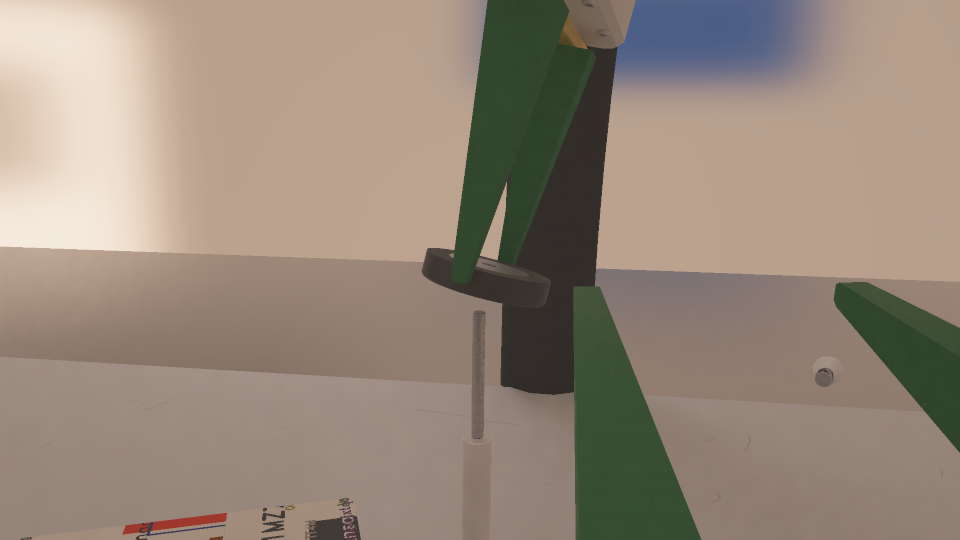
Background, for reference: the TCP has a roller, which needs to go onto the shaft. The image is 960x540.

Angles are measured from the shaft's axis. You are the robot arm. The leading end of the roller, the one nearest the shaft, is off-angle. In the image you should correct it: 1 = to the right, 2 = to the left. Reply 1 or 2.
1
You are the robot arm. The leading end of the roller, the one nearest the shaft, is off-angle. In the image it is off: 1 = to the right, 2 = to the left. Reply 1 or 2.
2
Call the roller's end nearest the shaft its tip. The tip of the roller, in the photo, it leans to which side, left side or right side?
left
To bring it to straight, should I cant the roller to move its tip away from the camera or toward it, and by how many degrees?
Tip away from the camera, 4.2°
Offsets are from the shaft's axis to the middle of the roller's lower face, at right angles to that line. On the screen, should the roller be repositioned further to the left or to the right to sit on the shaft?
It should be repositioned further to the left.
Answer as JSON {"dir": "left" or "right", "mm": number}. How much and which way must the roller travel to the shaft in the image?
{"dir": "left", "mm": 1}
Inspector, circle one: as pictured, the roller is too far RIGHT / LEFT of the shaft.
Right
